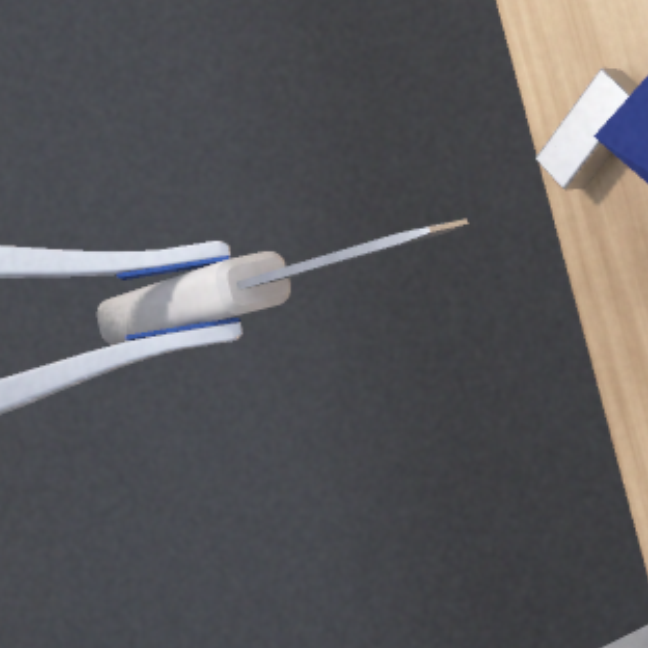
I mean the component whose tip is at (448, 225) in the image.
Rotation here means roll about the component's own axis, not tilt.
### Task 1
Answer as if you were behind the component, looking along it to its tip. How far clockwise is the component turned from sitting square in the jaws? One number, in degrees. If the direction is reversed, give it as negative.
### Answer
6
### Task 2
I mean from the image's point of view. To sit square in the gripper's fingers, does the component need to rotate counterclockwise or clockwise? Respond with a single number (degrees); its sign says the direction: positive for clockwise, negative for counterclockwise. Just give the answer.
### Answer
6
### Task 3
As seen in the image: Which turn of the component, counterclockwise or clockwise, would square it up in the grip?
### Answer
clockwise
